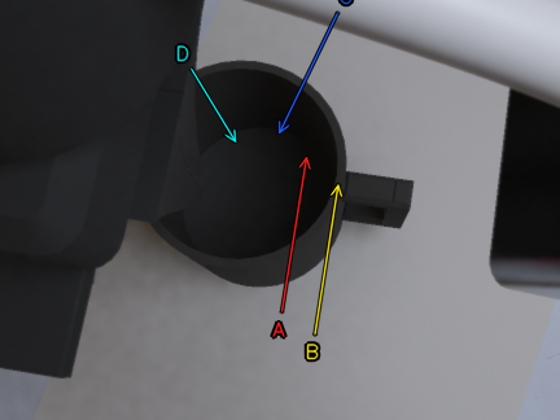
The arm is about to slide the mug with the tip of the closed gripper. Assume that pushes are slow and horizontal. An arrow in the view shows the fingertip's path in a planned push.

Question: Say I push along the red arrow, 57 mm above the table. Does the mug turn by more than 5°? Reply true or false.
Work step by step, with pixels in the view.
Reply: The push goes from [281, 311] to [306, 157].
In the view, it goes mostly up.
The center of mass is at [266, 190]. Projected to the push's height, it's at [260, 178].
The push's line passes right of the center of mass.
Pushing up, right of the center of mass, turns it counterclockwise.
Answer: true
